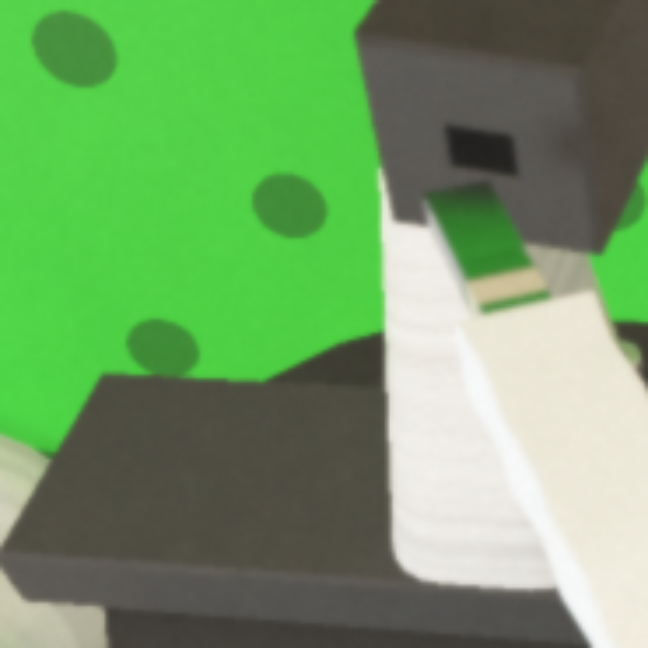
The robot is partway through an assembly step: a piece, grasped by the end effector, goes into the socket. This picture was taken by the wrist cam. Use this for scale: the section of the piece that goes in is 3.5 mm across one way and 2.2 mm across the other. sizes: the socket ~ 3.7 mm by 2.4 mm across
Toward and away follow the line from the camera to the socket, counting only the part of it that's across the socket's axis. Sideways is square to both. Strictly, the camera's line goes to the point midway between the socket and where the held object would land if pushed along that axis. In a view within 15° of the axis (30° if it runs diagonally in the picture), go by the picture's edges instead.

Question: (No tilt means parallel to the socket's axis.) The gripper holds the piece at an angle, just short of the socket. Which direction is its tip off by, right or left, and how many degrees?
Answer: Left, 29 degrees

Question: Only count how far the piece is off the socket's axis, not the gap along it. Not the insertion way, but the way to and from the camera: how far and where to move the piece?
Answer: 1.4 mm farther from the camera

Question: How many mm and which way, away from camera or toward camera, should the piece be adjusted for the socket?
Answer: 1.4 mm away from the camera.

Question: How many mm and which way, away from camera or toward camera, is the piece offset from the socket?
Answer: 1.4 mm toward the camera.
